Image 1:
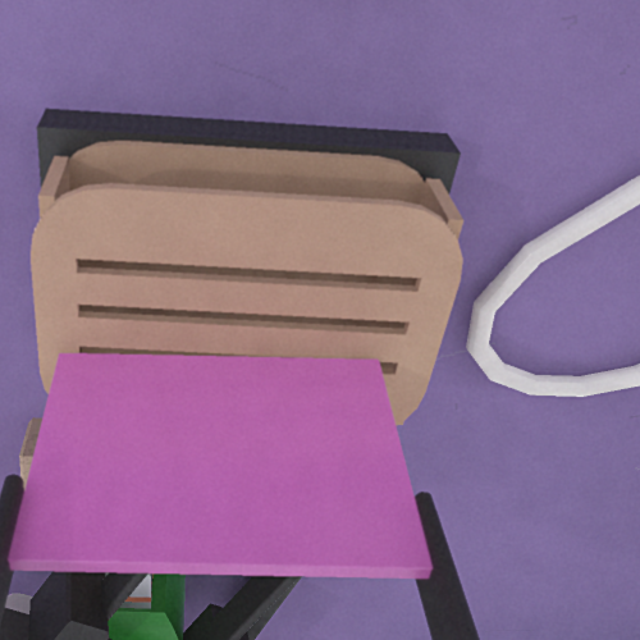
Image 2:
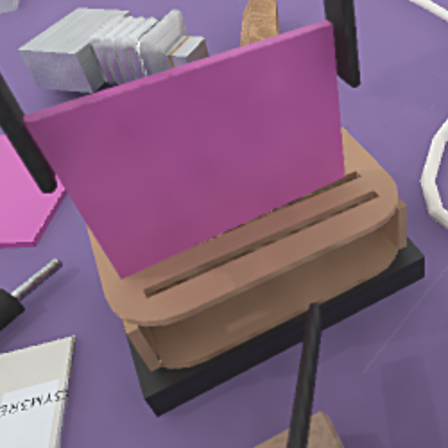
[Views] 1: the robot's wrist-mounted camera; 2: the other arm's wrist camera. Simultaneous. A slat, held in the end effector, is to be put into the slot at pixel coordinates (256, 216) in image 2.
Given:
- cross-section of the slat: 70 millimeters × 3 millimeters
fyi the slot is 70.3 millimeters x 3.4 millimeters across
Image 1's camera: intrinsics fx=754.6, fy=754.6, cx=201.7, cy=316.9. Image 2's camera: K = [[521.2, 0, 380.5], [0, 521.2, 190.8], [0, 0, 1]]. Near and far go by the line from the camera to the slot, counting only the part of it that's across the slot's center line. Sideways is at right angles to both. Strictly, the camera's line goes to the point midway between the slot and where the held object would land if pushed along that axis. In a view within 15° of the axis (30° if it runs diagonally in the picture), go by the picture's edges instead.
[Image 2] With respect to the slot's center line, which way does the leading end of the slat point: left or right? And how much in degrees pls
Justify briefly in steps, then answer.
Leading end at [241, 220]
50 mm back along its center line: [196, 73]
If it were straight, that would be at [195, 69]
The difference has a component of 0.4 px right
At about 4.56 px/mm, that's 0.4 / 4.56 = 0.1 mm
Its rear end leans asin(0.1 / 50) = 0° that way
Answer: 0°
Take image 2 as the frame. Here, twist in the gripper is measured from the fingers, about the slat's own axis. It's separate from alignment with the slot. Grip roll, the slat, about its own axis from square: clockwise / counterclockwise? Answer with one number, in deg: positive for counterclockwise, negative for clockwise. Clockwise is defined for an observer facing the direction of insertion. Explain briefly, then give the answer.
Across its leading end, its midline runs from [120, 276] to [342, 174]
Square in the fingers, that would run from [118, 272] to [345, 177]
So it's rolled about 2° counterclockwise
Answer: +2
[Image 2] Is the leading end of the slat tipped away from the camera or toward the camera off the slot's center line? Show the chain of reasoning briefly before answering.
Leading end at [241, 220]
50 mm back along its center line: [196, 73]
If it were straight, that would be at [195, 69]
The difference has a component of 4.7 px toward the camera
At about 2.09 px/mm, that's 4.7 / 2.09 = 2.2 mm
Its rear end leans asin(2.2 / 50) = 3° that way, so its leading end points away from the camera
Answer: away
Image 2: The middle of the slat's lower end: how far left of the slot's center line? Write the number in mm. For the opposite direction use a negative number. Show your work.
Leading end at [241, 220], slot at [256, 216]
Gap along the axis ≈ 0.5 mm
Pushed straight in, it lands at [241, 222]
Its miss has a component of 15.7 px left
Scale that way ≈ 3.48 px/mm
Offset = 15.7 / 3.48 = 4.5 mm
Answer: +4.5
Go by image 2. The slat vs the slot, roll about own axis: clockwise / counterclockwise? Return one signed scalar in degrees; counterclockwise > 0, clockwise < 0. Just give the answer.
+3
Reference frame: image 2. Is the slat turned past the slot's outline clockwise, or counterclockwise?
counterclockwise
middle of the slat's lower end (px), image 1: [218, 360]
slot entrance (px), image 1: [239, 360]
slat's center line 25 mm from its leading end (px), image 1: [219, 445]
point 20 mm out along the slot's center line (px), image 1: [242, 423]
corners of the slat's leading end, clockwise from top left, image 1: [59, 352], [378, 358], [376, 369], [60, 362]
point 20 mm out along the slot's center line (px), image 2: [242, 164]
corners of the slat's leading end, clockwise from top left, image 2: [118, 272], [340, 171], [345, 177], [121, 280]
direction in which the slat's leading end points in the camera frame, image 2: [0.01, 0.71, 0.71]
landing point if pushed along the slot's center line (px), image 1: [218, 359]
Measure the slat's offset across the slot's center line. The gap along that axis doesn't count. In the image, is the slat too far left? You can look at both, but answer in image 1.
Yes
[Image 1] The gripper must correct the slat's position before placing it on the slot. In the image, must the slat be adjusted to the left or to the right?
To the right
